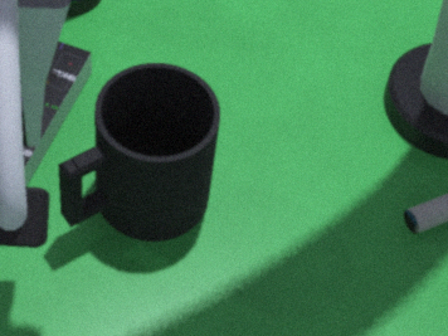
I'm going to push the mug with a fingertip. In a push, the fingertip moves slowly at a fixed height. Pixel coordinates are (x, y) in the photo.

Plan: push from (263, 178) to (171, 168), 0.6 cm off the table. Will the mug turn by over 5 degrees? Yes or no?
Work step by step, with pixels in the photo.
In the photo, it goes mostly left.
The center of mass is at (145, 163). Projected to the push's height, it's at (144, 191).
The push's line passes above the center of mass.
Pushing left, above the center of mass, turns it counterclockwise.
Answer: Yes
